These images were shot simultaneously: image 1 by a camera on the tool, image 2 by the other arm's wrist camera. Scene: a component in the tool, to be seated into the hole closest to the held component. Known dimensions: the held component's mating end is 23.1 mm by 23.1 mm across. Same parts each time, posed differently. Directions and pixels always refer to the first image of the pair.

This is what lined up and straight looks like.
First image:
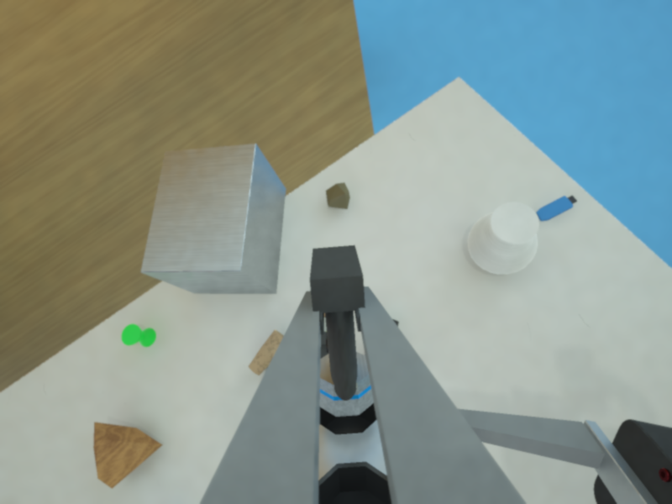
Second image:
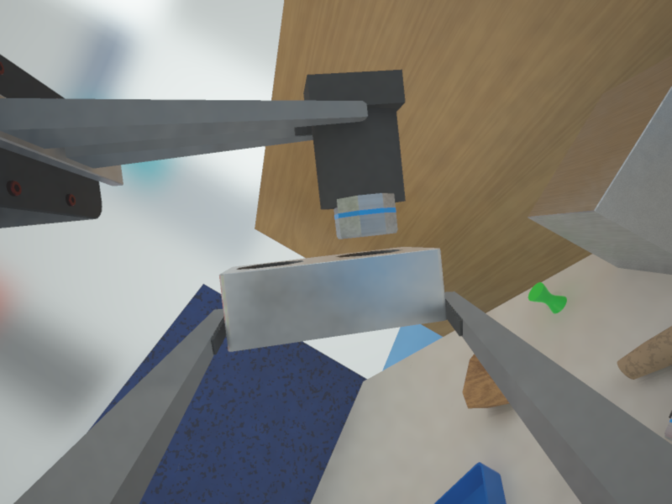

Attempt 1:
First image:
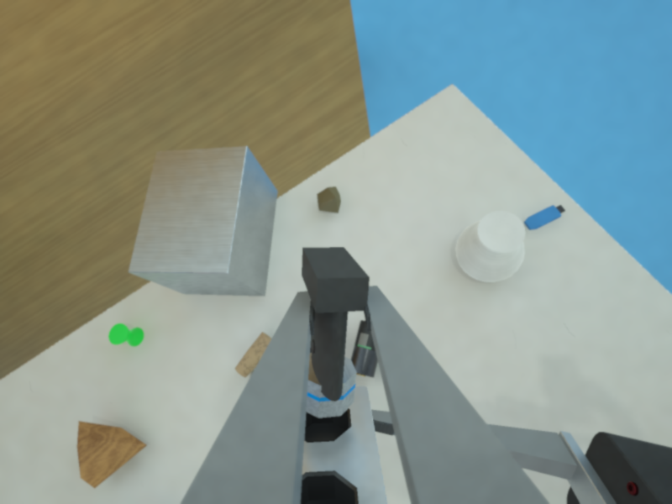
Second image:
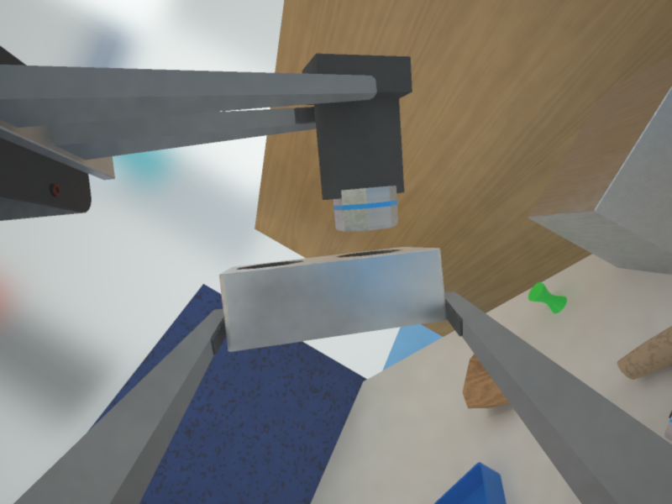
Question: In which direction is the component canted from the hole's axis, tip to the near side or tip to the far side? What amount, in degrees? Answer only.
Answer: 0°
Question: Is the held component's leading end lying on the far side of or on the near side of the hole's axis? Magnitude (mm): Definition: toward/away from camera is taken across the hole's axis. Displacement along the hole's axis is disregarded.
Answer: near side, 0.3 mm
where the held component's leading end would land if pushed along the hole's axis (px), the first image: (326, 419)
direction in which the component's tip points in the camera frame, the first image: [-0.05, 0.96, 0.29]

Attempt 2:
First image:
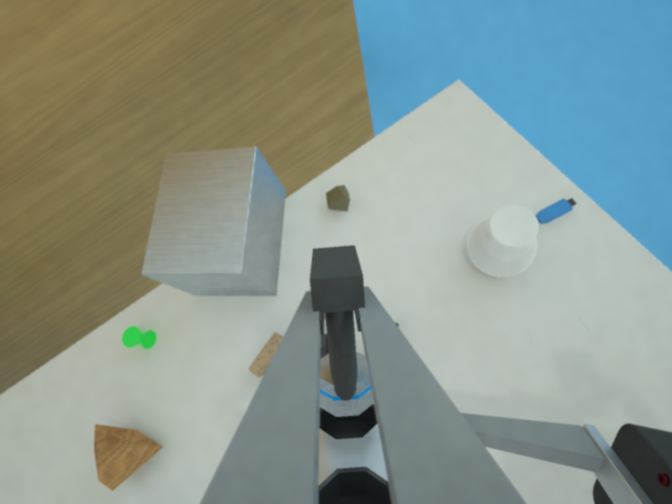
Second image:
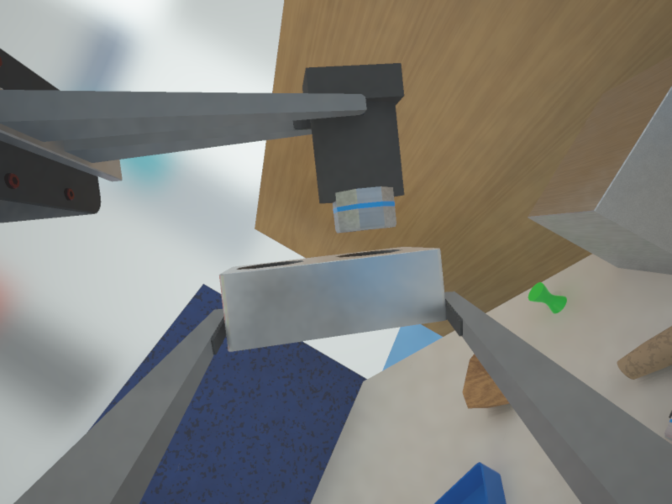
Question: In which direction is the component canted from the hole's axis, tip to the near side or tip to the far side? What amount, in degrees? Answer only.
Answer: 0°
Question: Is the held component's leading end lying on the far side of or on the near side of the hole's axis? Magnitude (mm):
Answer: near side, 0.3 mm
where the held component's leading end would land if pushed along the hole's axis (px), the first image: (347, 416)
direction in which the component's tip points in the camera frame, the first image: [0.08, 0.95, 0.29]

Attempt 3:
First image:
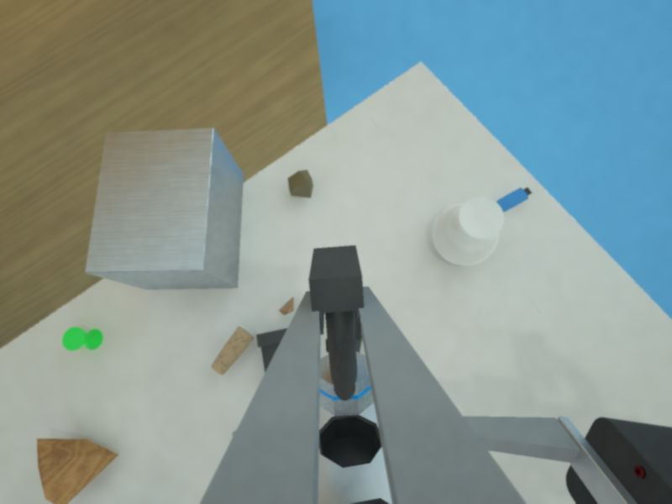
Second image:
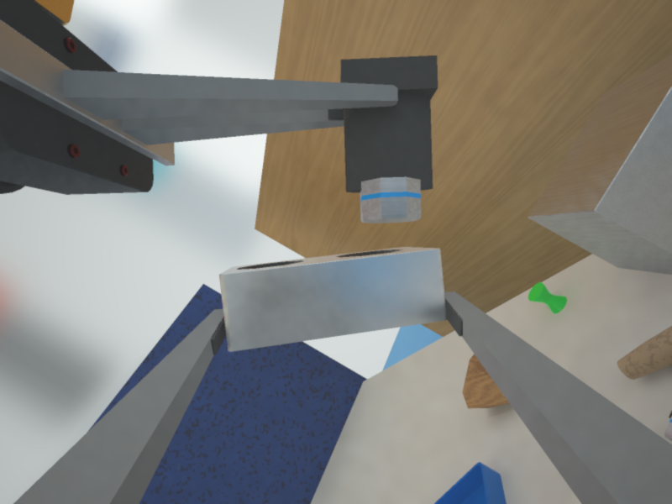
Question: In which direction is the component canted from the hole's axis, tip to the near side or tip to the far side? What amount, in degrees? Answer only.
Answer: near side, 4°
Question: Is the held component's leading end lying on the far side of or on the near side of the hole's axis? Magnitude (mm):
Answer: far side, 10.1 mm
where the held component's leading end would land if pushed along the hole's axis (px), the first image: (346, 419)
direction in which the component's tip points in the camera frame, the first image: [0.08, 0.95, 0.30]

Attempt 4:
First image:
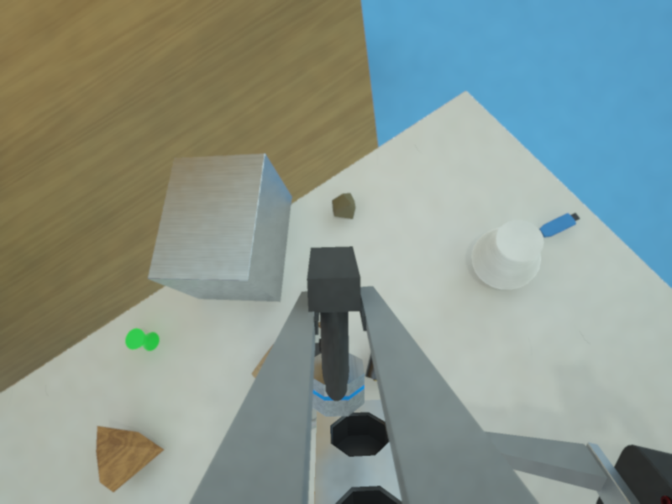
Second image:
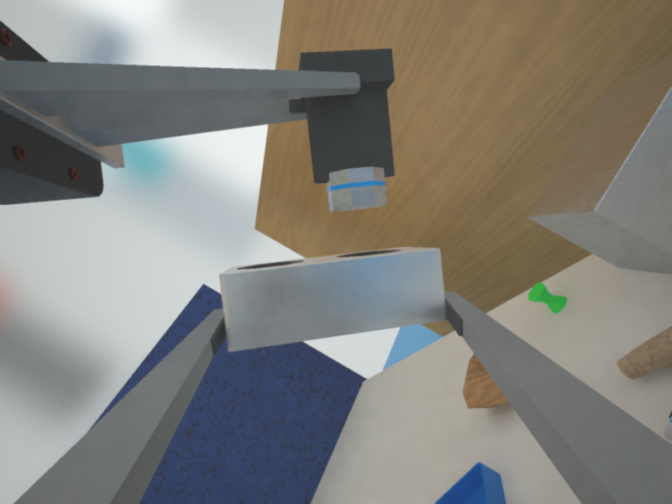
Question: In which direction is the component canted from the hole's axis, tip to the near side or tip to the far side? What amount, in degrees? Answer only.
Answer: 0°
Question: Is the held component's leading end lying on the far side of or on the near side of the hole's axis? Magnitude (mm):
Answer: near side, 0.6 mm
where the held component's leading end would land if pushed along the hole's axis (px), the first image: (338, 434)
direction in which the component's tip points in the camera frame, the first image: [0.03, 0.95, 0.30]

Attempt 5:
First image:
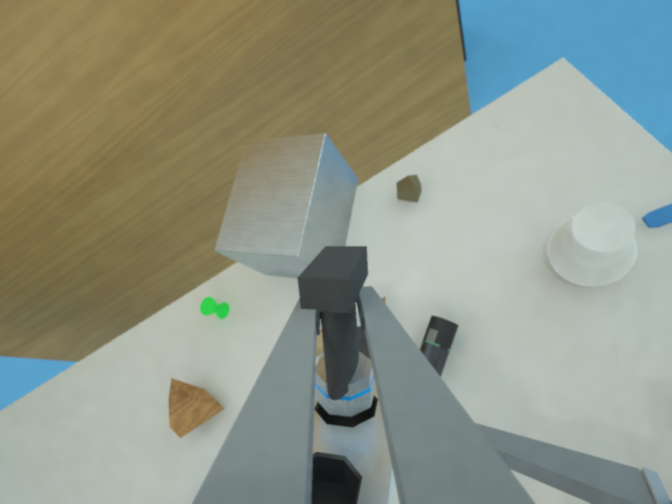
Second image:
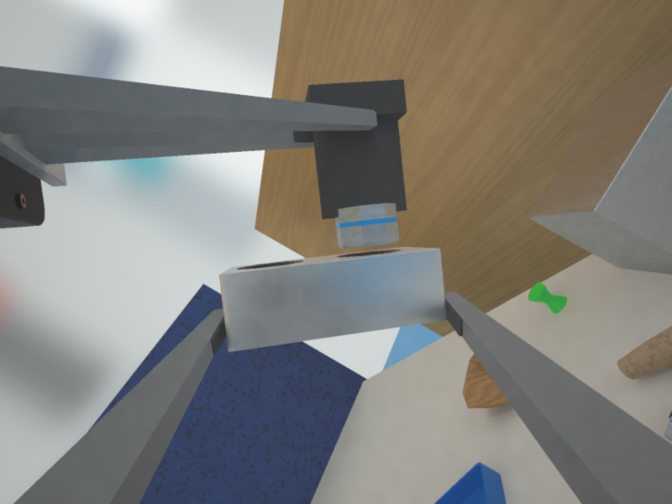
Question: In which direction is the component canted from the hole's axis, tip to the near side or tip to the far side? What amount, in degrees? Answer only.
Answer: 0°
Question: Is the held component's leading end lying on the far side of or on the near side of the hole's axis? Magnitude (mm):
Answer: far side, 0.2 mm
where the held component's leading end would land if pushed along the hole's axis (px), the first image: (346, 403)
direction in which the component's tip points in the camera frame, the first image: [0.08, 0.95, 0.30]
